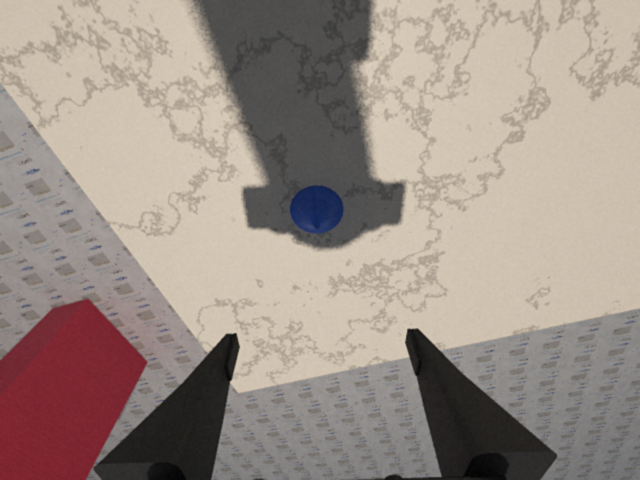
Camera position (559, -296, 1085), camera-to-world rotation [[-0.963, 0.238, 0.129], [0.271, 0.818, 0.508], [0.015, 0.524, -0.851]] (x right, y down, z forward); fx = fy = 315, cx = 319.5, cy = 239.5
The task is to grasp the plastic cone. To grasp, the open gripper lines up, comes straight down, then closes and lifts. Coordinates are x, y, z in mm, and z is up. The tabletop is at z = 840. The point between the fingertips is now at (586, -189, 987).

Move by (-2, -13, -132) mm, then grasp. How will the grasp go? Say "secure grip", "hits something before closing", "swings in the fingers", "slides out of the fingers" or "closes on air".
closes on air

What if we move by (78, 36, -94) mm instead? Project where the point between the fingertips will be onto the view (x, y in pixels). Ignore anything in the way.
(236, 293)

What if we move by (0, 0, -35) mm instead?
(320, 286)

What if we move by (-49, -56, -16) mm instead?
(407, 181)

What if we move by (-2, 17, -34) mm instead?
(333, 309)

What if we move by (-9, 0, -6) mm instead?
(339, 323)

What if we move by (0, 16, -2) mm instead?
(330, 356)

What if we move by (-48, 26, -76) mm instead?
(398, 260)

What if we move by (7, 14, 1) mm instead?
(314, 362)
